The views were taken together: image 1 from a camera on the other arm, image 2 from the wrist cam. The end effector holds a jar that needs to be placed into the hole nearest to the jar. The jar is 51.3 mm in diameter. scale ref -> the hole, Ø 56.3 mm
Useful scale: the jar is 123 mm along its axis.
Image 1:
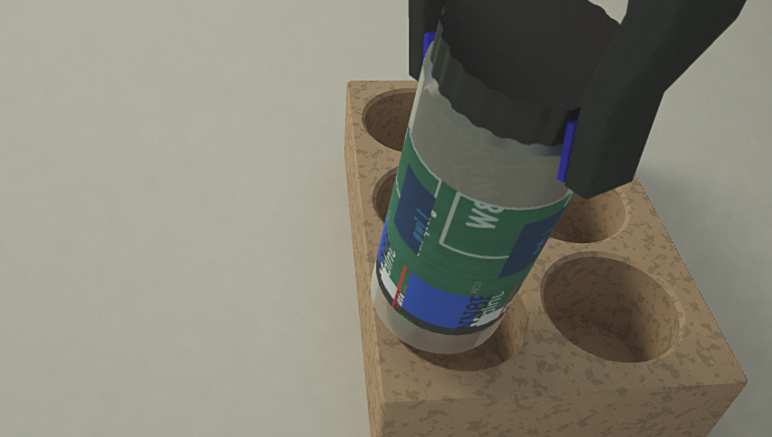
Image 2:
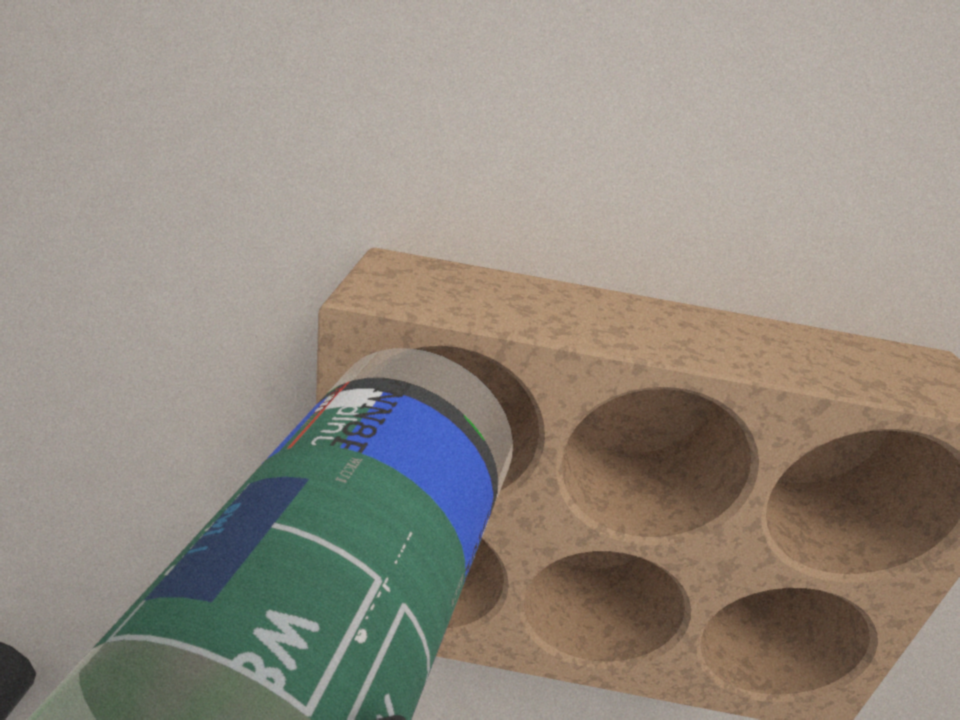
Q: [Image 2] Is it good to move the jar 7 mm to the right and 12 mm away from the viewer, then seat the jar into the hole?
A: Not yet. Swing the jar's back end 9 degrees to the right and 5 degrees toward the viewer, pivoting on its leading end. Then make that move, and slide it straight in.
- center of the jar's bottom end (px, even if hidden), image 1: [436, 294]
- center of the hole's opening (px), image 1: [459, 309]
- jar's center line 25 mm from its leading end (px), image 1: [451, 258]
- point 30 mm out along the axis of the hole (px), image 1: [471, 259]
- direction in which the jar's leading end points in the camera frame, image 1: [-0.14, 0.59, 0.80]
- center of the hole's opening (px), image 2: [446, 432]
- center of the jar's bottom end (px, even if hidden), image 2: [423, 427]
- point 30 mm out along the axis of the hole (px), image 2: [429, 497]
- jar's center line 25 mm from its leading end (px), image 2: [386, 487]
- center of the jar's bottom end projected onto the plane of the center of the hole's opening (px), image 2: [433, 395]
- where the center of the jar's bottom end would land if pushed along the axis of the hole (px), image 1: [431, 321]
